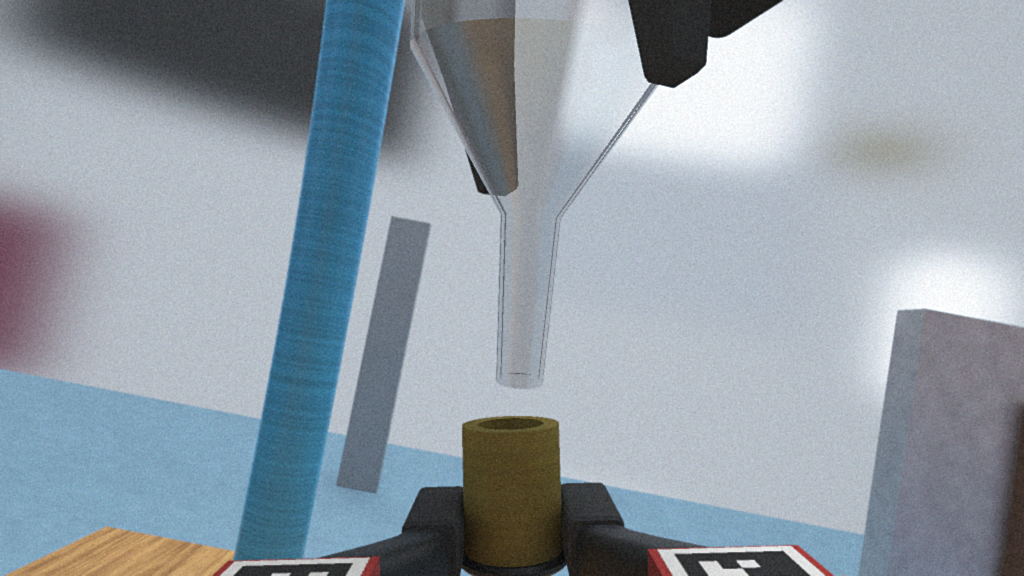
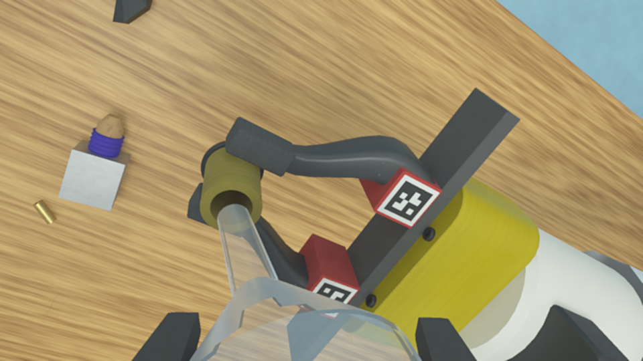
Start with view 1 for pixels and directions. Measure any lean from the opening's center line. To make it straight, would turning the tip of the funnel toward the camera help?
Yes

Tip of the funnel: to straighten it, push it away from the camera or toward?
Toward

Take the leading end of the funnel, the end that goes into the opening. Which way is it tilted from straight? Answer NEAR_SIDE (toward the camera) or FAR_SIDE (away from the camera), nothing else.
FAR_SIDE

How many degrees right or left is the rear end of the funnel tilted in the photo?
5° right.

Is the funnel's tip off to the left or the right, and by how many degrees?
The left, 5°

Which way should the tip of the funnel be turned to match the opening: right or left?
Right

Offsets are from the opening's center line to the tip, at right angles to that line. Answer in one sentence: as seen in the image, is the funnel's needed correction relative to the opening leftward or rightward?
Its needed correction is leftward.
